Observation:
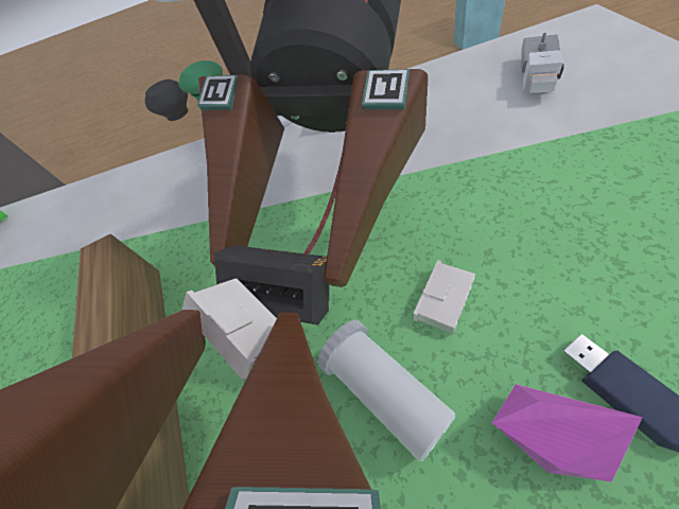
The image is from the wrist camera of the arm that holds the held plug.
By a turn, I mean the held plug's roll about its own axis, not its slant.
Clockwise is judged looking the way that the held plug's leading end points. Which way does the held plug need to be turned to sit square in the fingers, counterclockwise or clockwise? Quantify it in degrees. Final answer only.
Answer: counterclockwise, 27 deg

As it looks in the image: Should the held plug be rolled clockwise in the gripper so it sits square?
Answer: no

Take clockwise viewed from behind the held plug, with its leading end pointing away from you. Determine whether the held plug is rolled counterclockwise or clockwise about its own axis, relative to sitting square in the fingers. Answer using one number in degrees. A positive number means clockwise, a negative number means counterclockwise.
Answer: 27

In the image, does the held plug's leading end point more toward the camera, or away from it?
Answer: away
